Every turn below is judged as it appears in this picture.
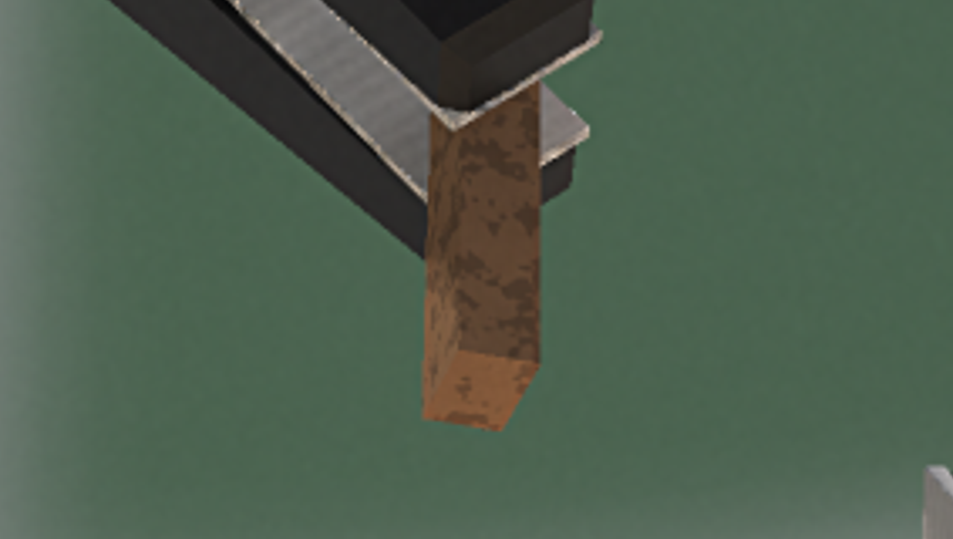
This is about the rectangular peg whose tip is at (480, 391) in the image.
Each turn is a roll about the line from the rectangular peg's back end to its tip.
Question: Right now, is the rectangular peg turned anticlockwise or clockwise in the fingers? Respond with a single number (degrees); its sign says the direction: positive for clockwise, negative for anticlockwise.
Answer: 14
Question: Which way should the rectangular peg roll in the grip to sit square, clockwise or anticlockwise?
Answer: anticlockwise
